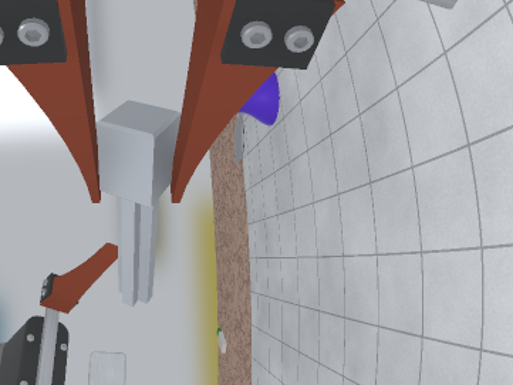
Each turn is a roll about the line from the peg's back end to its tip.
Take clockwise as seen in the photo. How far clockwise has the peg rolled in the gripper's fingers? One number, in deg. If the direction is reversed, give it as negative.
+29
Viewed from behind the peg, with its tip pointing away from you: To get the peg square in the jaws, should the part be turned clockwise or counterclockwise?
Counterclockwise
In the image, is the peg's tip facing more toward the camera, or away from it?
Away
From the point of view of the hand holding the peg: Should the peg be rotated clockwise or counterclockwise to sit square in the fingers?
Counterclockwise
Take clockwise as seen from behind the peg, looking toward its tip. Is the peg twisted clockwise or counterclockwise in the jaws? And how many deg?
Clockwise, 29°
